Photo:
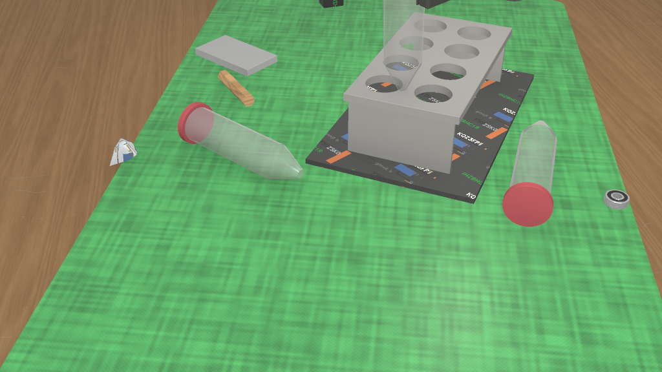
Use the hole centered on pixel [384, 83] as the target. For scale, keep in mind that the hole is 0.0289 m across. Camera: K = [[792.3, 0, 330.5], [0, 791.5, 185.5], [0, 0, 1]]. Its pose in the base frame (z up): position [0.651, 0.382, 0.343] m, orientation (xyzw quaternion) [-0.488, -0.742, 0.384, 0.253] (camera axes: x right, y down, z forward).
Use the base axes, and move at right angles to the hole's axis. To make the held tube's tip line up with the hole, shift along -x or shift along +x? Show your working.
Move right ≈ -13.9 mm, along [-0.31, 0.95, 0.00]
Move farther from the camera ≈ 7.4 mm, along [-0.95, -0.31, 0.00]
x: -13.9 × -0.31 + 7.4 × -0.95 = -2.7 mm
Answer: -x
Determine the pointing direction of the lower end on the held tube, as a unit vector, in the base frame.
[-0.20, -0.04, -0.98]
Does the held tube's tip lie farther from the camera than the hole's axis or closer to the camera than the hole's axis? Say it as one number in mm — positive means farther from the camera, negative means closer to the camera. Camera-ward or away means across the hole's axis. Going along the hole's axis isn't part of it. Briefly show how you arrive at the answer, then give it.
Lower end at (402, 88), hole at (384, 83)
Gap along the axis ≈ 0.8 mm
Pushed straight in, it lands at (402, 89)
Its miss has a component of 4.6 px closer to the camera
Scale that way ≈ 0.62 px/mm
Offset = 4.6 / 0.62 = 7.4 mm
Answer: -7.4
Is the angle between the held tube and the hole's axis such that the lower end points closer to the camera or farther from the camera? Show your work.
If it were straight, the held tube would be seen about 62° from end-on
It's seen about 50° from end-on
Its tail end leans 62 - 50 = 12° closer to the camera, so its lower end points farther from the camera
Answer: farther
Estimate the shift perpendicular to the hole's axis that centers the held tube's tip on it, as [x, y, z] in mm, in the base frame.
[-2.7, -15.5, 0.0]
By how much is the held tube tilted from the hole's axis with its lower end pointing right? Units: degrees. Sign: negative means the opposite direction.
+2
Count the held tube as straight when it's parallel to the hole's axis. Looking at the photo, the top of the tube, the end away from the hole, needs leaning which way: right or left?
right
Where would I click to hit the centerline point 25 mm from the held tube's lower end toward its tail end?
(402, 61)
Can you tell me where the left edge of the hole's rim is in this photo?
(365, 82)
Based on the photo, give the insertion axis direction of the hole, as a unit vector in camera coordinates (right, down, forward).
[0.00, 0.82, 0.58]
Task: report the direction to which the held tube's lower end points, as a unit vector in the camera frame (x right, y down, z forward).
[0.04, 0.69, 0.72]
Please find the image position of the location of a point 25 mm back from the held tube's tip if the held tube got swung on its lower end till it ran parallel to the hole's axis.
(403, 58)
